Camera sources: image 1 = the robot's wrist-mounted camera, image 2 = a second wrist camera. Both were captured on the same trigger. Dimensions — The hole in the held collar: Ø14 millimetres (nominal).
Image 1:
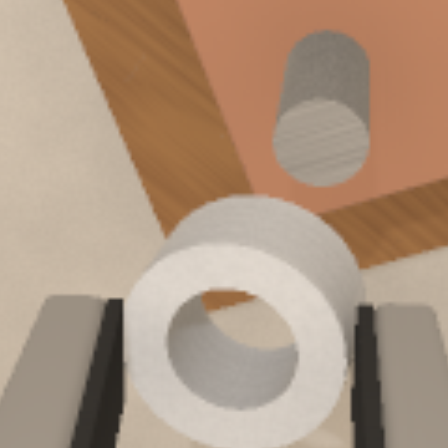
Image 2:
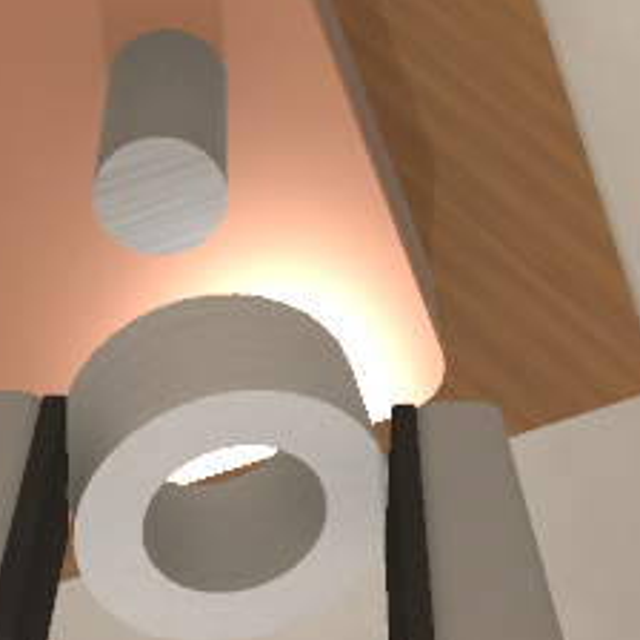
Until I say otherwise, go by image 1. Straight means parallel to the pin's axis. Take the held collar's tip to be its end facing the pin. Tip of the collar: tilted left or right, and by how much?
Right by 9°
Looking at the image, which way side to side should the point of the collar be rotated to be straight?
Left
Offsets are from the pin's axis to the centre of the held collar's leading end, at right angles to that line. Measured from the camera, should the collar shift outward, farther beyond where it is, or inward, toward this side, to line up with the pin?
Inward
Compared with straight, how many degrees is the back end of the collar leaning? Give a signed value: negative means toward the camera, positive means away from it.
-3°
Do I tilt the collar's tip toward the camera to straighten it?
Yes.
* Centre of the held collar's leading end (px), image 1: (260,293)
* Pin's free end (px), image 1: (321,143)
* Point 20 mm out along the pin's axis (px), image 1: (314,213)
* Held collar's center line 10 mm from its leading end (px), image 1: (237,338)
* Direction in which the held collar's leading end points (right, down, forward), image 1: [0.17, -0.29, 0.94]
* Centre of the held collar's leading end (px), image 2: (210,416)
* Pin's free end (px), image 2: (160,197)
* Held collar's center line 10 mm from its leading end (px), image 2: (230,499)
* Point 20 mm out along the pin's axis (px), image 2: (153,305)
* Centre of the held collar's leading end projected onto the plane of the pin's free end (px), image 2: (213,191)
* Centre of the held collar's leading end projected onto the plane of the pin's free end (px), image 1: (283,146)
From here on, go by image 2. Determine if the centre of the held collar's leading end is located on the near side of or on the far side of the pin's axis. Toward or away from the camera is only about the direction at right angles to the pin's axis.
Near side
